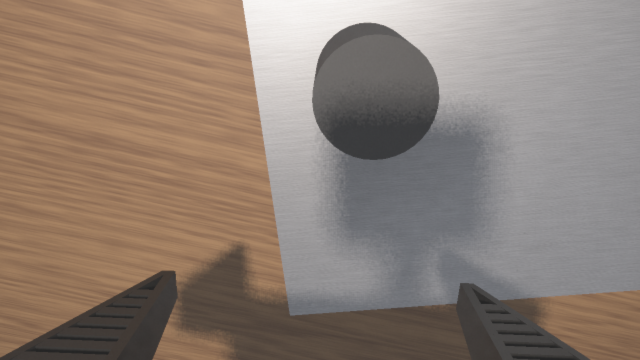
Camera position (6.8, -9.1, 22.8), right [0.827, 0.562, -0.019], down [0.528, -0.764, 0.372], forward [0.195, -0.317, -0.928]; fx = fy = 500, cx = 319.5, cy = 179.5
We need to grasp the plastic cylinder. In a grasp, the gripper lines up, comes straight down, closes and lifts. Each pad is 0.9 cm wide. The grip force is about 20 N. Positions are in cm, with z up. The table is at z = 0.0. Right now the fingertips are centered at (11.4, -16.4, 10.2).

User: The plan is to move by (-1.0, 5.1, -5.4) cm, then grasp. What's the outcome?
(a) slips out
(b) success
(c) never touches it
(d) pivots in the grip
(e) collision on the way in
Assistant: b

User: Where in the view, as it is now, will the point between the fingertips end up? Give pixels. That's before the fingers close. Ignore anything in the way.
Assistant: (375, 92)

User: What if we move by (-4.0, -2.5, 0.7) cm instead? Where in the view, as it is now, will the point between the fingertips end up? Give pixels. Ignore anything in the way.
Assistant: (149, 296)

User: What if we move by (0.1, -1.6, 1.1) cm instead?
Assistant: (287, 353)

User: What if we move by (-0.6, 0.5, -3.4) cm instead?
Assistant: (314, 217)

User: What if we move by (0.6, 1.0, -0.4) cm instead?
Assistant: (353, 268)
